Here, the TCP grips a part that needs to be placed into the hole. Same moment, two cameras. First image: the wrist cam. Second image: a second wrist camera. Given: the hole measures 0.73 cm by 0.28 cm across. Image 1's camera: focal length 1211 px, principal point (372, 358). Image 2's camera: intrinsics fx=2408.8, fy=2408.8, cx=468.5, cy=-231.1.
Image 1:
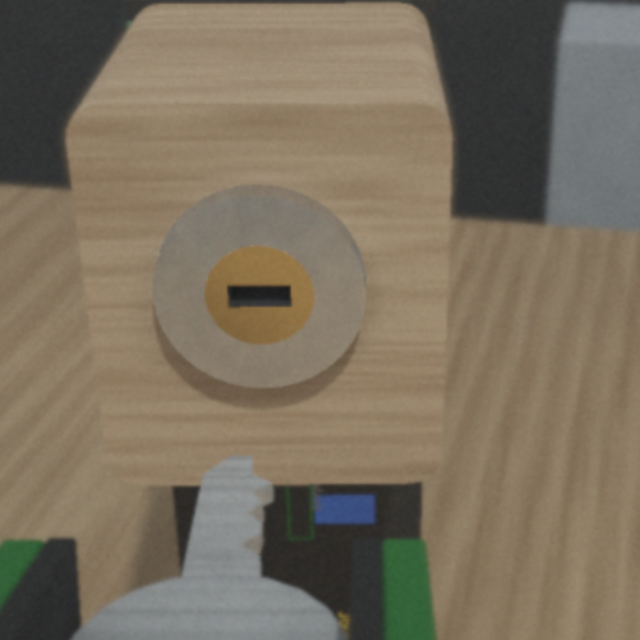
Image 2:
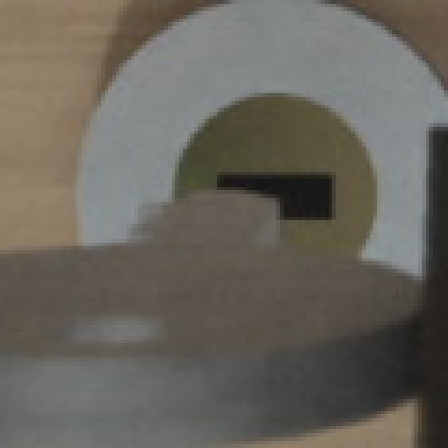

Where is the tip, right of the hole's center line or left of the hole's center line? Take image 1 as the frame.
Right
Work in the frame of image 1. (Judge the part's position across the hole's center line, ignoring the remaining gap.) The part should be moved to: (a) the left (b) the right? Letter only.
a
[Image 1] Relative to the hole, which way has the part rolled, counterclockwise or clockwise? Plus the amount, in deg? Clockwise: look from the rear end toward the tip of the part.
0°
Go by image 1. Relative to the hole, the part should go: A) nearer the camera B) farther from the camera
A
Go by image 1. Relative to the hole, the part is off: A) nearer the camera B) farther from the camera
B
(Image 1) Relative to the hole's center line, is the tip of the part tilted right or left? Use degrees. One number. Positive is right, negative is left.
1
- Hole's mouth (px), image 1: (259, 296)
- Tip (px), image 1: (242, 464)
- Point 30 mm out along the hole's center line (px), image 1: (238, 439)
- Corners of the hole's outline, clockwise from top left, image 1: (227, 285), (290, 284), (291, 306), (228, 307)
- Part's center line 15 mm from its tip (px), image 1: (225, 564)
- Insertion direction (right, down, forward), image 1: [-0.02, -0.49, 0.87]
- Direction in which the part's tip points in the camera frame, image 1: [0.00, -0.49, 0.87]
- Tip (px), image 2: (216, 211)
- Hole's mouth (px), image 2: (275, 196)
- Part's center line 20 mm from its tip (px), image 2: (164, 289)
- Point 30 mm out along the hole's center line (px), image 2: (215, 290)
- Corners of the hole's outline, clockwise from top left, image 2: (215, 173), (334, 173), (334, 219), (215, 219)
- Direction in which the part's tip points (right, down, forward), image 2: [0.00, 0.02, 1.00]
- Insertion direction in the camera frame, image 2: [0.02, 0.02, 1.00]
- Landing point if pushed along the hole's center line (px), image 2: (273, 136)
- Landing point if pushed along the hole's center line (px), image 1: (261, 324)
